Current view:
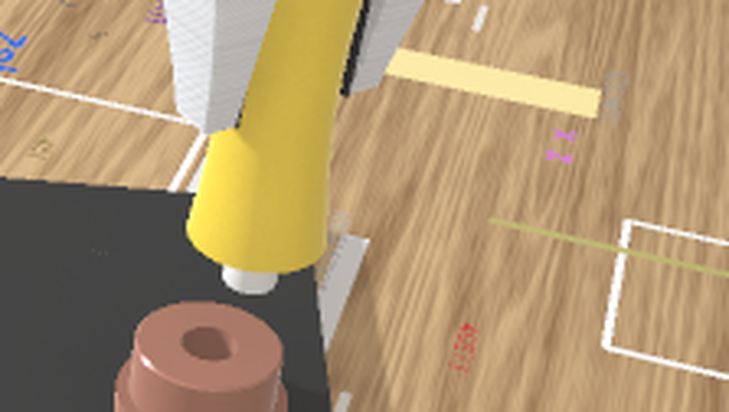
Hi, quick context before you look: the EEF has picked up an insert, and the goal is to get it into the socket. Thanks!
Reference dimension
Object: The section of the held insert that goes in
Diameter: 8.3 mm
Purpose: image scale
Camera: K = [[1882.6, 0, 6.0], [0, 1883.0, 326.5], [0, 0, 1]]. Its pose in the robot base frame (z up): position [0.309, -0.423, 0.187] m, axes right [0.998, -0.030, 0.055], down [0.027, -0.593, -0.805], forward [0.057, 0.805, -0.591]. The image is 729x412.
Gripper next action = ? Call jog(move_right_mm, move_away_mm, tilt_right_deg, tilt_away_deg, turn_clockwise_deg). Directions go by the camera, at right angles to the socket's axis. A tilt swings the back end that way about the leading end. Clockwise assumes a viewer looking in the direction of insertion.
jog(-4.5, -9.3, 0, 0, 0)
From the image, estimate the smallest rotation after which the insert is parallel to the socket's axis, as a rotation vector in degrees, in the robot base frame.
[0, 0, 0]
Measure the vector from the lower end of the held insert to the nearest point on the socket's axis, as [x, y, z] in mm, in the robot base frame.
[-6.4, -8.1, 0.0]
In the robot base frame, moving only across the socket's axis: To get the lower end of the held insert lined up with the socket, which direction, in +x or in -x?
-x
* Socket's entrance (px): (209, 343)
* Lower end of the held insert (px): (249, 279)
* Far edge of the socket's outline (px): (211, 327)
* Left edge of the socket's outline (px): (181, 339)
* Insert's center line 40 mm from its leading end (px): (286, 45)
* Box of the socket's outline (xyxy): [181, 326, 237, 360]
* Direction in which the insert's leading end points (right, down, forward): [-0.06, 0.80, 0.59]
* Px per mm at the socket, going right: 6.7
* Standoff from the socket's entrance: 6.4 mm
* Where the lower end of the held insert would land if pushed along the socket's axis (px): (244, 313)
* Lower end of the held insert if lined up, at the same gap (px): (214, 309)
